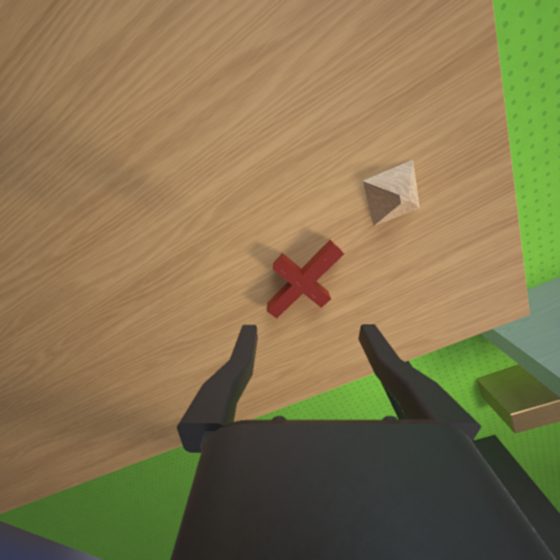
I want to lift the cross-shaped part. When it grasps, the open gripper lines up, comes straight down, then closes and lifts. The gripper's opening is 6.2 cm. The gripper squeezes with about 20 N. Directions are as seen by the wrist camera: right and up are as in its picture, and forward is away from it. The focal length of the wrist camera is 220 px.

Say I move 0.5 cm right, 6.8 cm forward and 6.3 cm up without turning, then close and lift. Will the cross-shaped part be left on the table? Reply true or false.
true
